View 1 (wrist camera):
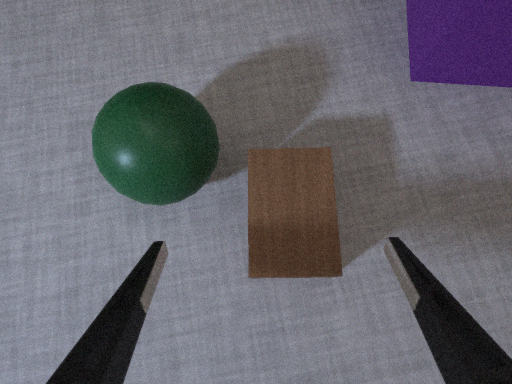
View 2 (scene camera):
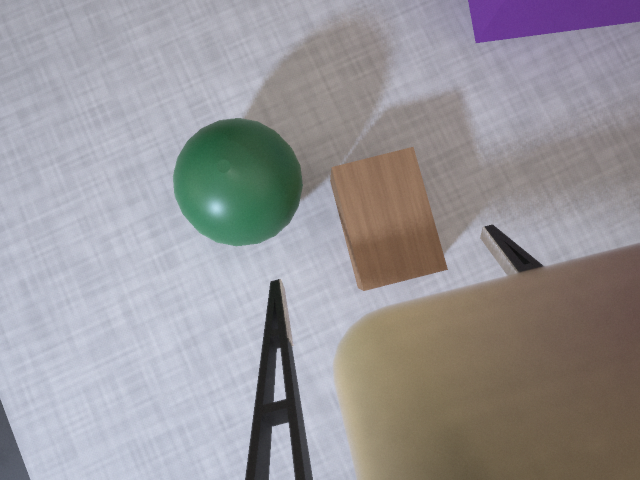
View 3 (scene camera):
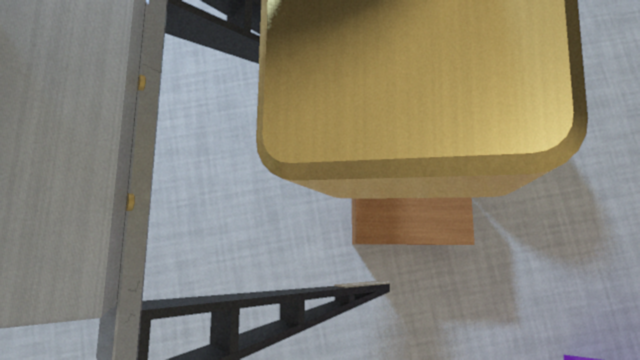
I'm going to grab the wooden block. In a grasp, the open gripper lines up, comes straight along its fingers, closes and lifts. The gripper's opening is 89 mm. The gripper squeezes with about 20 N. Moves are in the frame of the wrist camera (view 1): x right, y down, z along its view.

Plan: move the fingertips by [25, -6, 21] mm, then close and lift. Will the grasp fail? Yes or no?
No

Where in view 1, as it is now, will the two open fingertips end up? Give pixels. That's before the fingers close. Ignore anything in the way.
[231, 227] and [418, 224]
